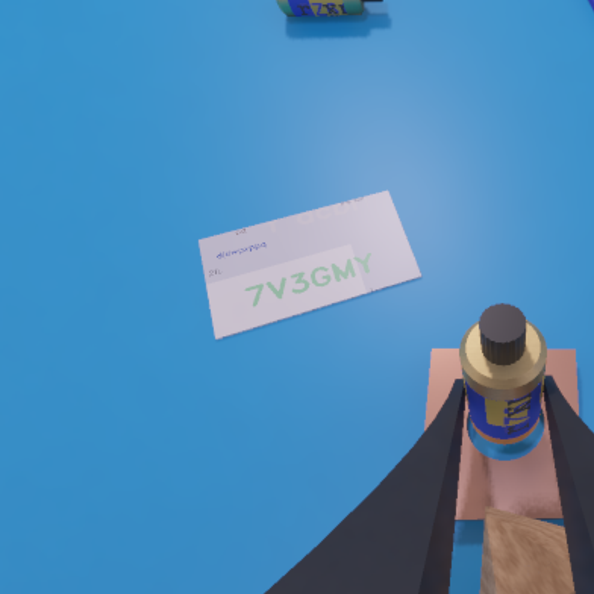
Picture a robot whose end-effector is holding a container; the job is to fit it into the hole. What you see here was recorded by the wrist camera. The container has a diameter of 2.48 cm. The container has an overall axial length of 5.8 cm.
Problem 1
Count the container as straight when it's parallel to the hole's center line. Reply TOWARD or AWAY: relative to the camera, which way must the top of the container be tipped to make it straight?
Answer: TOWARD
